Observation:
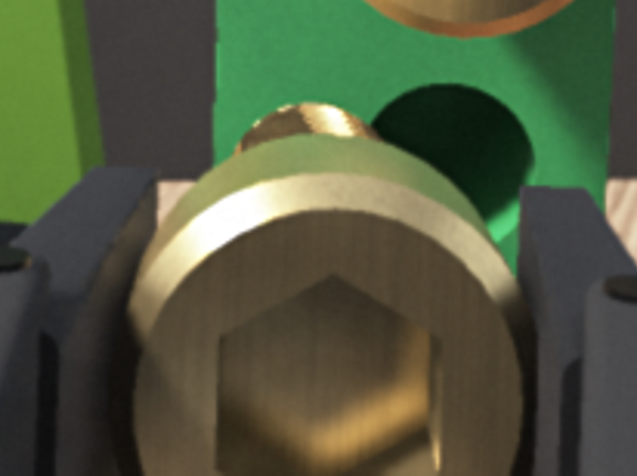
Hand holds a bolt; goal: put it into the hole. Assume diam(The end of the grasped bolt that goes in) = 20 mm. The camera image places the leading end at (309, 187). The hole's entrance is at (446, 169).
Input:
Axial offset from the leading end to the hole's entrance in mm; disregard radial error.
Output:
10.4 mm

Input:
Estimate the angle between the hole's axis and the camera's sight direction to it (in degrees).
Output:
20°

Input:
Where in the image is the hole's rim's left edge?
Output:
(357, 163)

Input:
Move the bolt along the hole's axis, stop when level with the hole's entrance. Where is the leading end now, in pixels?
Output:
(315, 156)

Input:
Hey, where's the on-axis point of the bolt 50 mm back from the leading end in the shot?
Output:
(320, 309)

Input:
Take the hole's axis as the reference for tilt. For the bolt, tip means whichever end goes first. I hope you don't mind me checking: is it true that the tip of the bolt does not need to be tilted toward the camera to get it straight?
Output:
No

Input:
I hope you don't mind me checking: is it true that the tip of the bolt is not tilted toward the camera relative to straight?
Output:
Yes

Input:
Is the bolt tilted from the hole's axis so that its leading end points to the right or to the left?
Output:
left

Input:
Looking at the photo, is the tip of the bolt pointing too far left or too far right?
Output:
It's pointing too far left.
